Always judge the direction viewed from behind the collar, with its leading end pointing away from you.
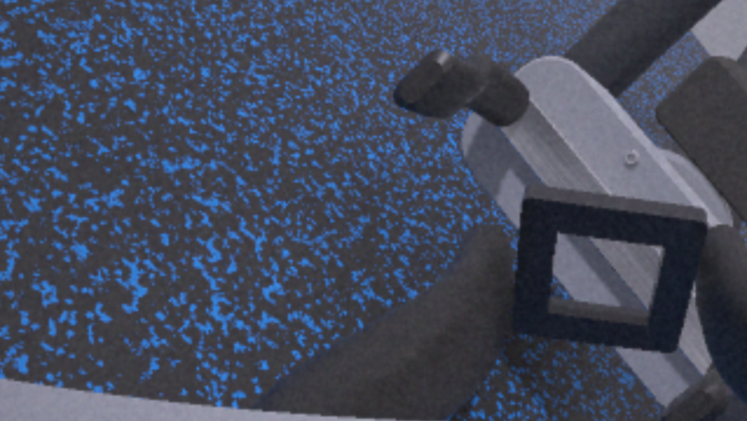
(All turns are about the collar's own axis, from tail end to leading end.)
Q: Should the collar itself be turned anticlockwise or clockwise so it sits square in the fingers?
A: Anticlockwise
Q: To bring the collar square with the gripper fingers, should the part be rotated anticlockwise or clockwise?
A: Anticlockwise
